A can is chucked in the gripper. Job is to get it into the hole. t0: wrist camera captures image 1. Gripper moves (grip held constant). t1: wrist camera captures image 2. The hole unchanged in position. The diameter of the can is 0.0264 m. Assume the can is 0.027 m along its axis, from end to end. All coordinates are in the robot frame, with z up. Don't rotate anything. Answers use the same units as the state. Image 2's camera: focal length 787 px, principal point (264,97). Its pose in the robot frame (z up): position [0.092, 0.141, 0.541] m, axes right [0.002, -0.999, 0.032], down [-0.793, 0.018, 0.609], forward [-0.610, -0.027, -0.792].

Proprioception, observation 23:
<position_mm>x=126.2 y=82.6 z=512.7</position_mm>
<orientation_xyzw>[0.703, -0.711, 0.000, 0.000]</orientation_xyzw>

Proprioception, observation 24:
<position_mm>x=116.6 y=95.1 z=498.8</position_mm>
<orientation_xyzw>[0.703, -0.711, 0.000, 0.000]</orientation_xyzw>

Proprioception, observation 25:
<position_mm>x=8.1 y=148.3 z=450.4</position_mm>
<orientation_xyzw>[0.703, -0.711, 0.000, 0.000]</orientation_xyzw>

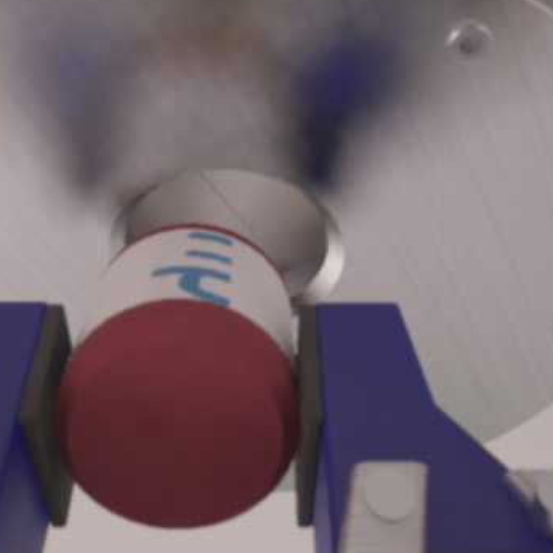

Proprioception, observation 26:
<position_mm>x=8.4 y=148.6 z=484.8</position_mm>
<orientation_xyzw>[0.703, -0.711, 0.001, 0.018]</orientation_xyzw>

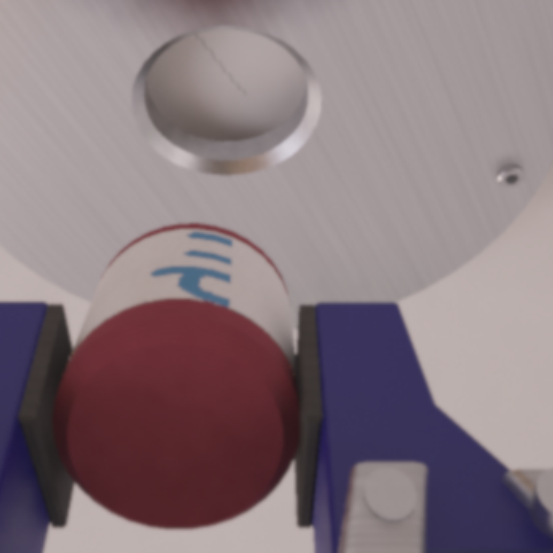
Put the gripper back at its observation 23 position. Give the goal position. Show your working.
Now at x=8.4 y=148.6 z=484.8
Move by x=117.8 y=-66.0 z=27.9
x: 8.4 + 117.8 = 126.2
y: 148.6 - 66.0 = 82.6
z: 484.8 + 27.9 = 512.7
So: x=126.2 y=82.6 z=512.7
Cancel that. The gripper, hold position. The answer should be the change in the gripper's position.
x=0.0 y=0.0 z=0.0
